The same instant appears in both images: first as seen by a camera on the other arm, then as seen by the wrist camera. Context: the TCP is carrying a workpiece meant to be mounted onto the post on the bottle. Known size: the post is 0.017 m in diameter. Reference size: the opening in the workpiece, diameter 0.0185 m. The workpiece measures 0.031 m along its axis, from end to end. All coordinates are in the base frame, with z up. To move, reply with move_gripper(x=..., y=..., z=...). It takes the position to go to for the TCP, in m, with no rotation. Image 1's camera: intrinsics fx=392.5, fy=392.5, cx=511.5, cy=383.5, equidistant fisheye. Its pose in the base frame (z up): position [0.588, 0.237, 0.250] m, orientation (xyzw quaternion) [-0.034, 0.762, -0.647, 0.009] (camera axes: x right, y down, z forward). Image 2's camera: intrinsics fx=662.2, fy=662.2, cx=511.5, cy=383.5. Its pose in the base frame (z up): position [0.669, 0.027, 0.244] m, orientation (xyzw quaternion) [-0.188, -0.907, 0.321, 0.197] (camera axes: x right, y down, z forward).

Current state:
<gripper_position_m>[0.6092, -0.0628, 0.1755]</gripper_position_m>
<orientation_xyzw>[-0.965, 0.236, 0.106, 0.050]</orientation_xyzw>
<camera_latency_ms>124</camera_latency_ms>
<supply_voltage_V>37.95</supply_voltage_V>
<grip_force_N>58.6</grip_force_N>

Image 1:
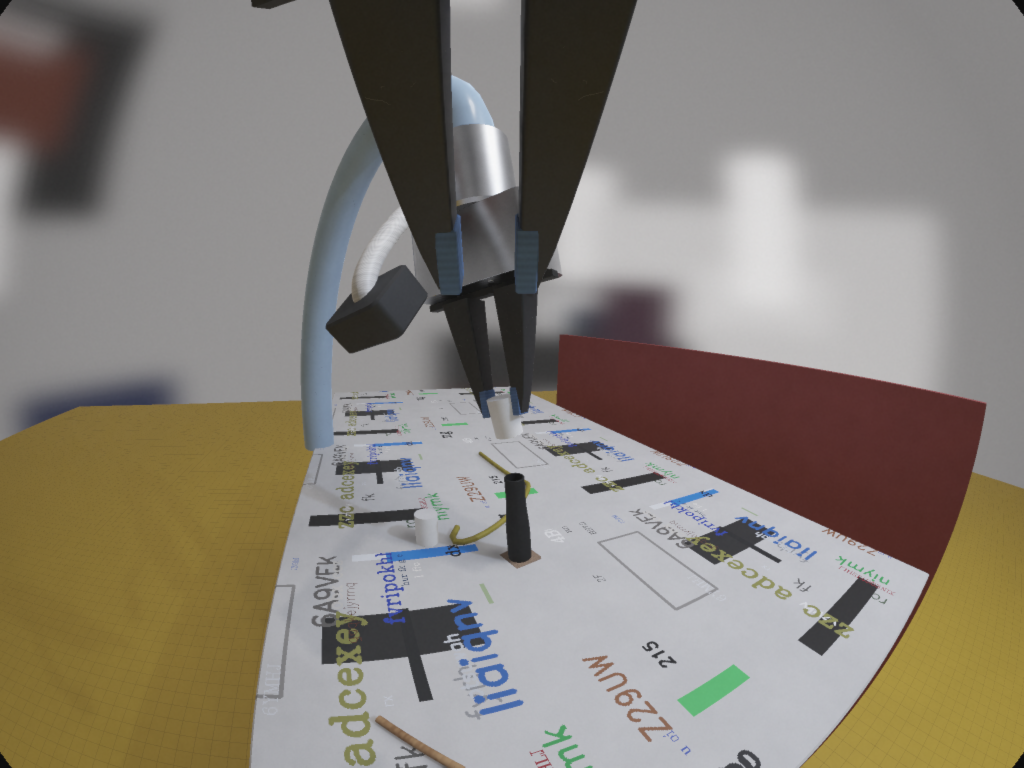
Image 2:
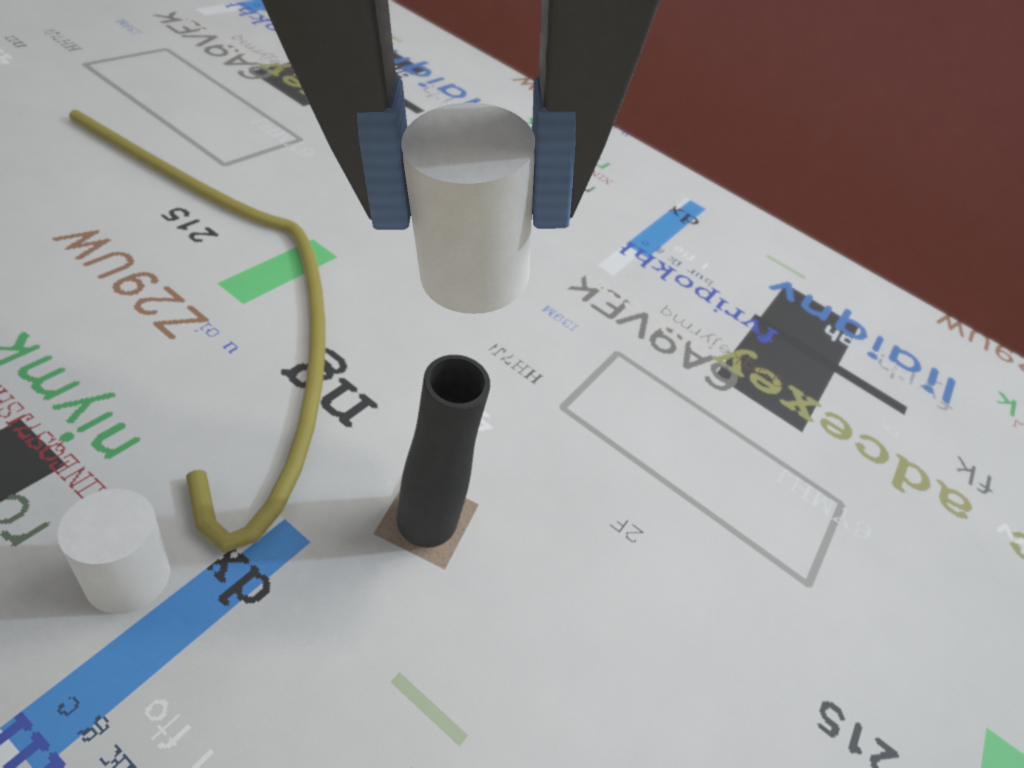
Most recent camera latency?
124 ms
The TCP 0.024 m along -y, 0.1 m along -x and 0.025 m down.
move_gripper(x=0.5092, y=-0.0868, z=0.1505)
